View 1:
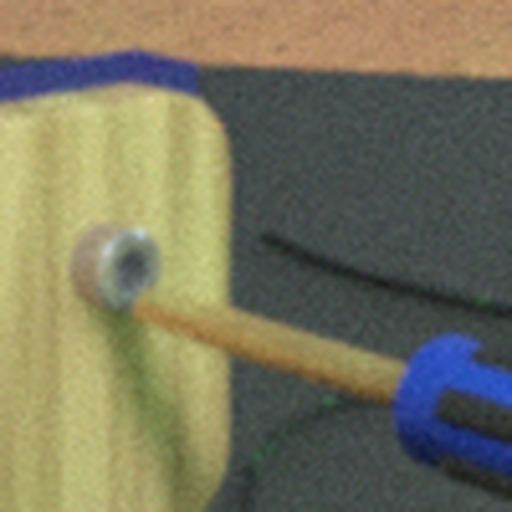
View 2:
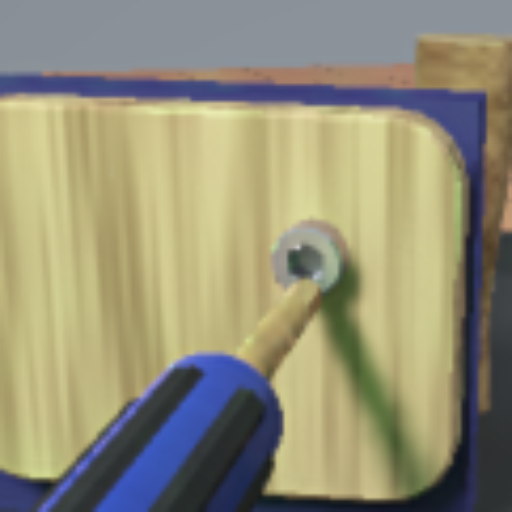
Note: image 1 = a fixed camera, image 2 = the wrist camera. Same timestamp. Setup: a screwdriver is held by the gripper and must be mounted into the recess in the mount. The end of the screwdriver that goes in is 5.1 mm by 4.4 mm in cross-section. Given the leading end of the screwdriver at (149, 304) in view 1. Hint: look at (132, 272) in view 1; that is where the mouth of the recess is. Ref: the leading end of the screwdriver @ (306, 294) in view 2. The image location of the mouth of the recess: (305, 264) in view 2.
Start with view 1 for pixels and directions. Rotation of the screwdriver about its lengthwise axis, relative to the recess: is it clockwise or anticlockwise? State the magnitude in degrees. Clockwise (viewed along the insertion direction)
Unclear from this view: probably between 17° clockwise and 12° anticlockwise. I'd look again from closer, or from another side.

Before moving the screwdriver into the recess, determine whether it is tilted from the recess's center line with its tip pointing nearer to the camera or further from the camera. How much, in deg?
Nearer, 1°

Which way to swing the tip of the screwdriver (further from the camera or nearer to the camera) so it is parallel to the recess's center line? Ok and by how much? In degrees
Further, 1°

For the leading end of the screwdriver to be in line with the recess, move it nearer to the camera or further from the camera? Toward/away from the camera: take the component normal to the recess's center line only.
Nearer

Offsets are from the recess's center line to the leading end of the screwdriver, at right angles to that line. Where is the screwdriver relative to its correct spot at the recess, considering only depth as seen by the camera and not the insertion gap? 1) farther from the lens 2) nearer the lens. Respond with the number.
1

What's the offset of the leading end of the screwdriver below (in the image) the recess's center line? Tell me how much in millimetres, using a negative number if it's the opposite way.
3
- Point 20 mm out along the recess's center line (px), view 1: (236, 304)
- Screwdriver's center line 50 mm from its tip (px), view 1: (428, 396)
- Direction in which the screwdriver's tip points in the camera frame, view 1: [-0.68, -0.12, 0.72]
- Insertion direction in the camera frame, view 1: [-0.68, -0.11, 0.73]
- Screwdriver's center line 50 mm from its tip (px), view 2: (221, 411)
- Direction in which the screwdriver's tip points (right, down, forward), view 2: [0.11, -0.39, 0.91]
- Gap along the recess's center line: 3 mm
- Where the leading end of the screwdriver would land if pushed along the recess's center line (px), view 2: (310, 290)
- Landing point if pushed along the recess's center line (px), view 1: (136, 300)

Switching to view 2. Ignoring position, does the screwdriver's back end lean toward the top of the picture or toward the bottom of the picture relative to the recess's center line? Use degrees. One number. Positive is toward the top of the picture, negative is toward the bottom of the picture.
-1
